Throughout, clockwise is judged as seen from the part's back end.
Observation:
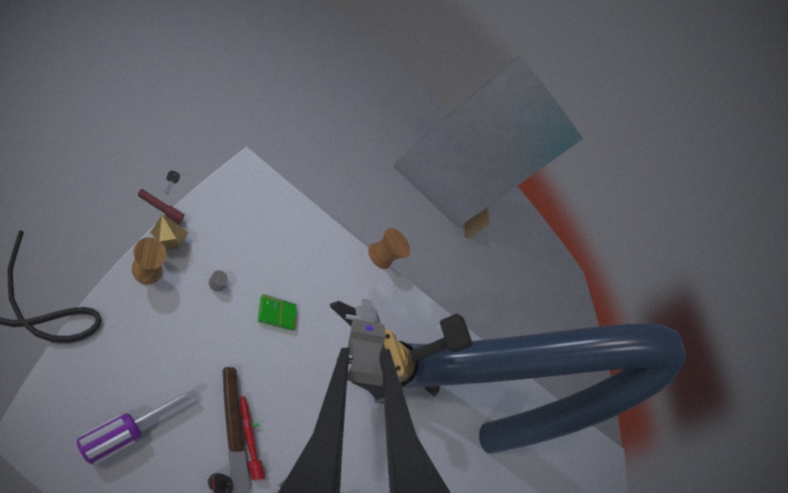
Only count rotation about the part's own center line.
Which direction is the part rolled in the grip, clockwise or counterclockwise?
clockwise
